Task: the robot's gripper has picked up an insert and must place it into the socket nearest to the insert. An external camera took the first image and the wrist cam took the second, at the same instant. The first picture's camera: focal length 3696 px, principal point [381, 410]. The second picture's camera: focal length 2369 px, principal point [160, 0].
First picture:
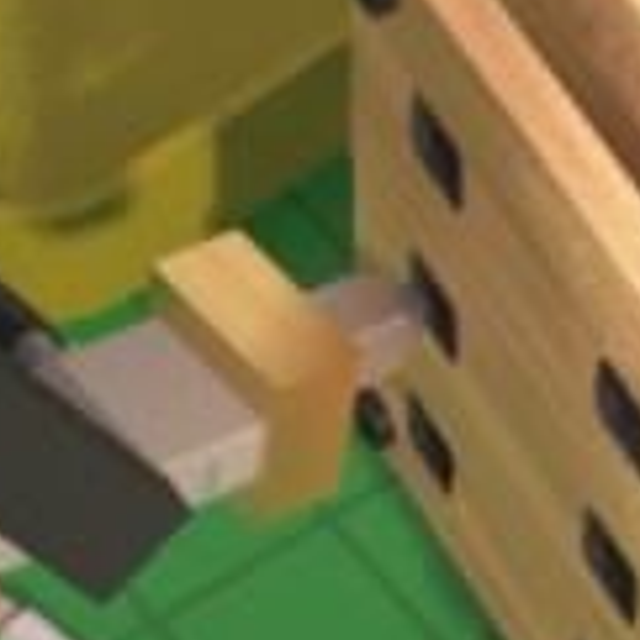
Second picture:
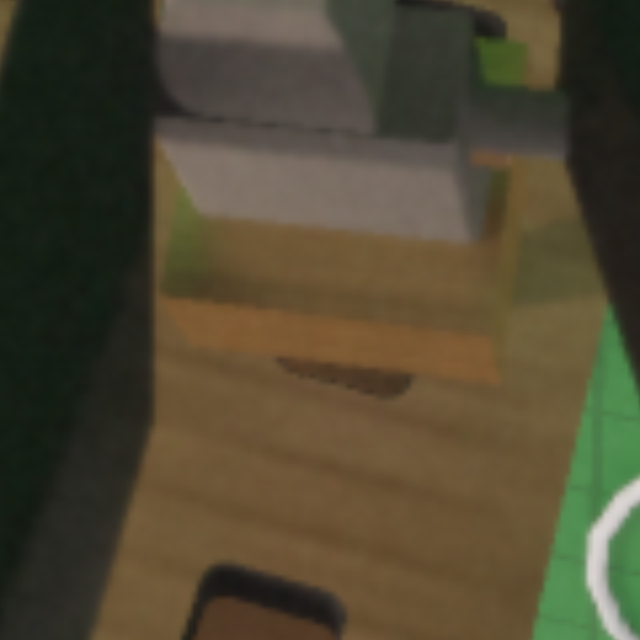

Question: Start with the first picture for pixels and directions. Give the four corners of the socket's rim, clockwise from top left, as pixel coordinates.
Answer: [411, 245], [457, 312], [455, 368], [410, 301]

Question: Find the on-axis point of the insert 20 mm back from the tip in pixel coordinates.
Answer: [240, 381]

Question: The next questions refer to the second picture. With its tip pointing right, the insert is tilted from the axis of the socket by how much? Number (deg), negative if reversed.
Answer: 10

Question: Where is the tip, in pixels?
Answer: [394, 301]

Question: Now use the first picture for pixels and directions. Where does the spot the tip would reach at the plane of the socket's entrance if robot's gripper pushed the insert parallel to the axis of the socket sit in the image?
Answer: [421, 303]

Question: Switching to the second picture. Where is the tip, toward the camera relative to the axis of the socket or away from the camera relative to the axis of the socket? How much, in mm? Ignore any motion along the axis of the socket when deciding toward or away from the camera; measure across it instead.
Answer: 1.8 mm away

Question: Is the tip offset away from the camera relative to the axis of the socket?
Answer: Yes

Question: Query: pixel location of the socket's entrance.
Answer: [354, 324]

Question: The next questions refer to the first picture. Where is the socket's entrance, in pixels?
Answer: [433, 307]

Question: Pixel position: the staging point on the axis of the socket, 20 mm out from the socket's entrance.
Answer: [237, 391]

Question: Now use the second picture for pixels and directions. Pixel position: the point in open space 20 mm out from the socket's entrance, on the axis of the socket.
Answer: [376, 163]

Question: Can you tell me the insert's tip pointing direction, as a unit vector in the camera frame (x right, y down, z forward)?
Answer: [0.20, 0.43, 0.88]

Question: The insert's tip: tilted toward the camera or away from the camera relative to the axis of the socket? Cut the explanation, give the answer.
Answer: Away

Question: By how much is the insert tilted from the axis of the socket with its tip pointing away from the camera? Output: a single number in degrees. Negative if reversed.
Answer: 12

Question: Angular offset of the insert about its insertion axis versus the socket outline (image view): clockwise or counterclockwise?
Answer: counterclockwise

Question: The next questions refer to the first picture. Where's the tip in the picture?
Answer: [414, 306]

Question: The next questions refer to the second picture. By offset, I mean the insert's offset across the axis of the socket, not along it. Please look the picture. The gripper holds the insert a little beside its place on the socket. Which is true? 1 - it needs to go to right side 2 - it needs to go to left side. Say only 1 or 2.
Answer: 2

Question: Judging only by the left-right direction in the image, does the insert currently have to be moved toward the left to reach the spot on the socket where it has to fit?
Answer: Yes

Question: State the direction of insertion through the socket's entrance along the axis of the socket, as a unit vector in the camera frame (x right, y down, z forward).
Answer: [0.00, 0.58, 0.81]

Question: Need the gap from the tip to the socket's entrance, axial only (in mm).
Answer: 0.7

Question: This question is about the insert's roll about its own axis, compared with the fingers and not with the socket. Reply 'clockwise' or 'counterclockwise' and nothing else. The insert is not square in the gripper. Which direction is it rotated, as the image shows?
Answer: clockwise

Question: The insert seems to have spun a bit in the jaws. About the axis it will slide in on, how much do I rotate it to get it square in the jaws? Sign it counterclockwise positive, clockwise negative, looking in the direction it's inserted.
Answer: 11°

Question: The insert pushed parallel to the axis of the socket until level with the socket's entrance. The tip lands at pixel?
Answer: [393, 306]

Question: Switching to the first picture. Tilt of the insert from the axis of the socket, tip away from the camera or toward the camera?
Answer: Away

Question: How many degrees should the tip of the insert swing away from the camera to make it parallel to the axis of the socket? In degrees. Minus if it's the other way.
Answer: -15
